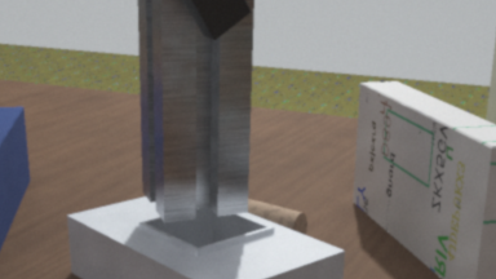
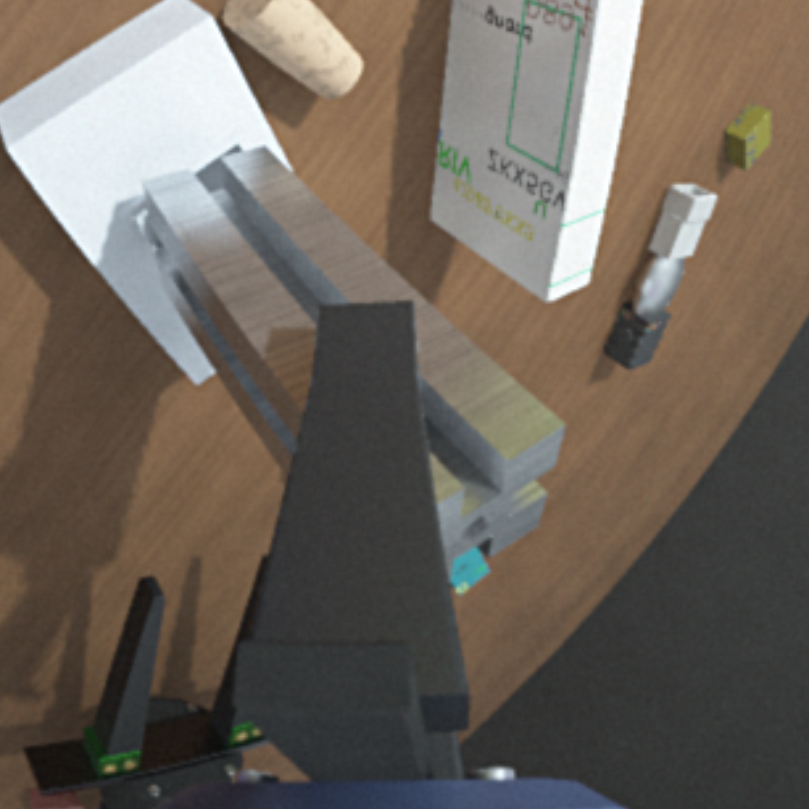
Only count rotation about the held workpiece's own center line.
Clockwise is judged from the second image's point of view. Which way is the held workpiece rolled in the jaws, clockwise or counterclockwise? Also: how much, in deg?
clockwise, 5.4°
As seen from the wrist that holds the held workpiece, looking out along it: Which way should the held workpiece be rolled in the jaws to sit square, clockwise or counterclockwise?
counterclockwise
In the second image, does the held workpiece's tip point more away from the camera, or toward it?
away
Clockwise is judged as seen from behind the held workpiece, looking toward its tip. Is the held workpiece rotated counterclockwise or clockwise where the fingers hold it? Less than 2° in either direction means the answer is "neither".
clockwise
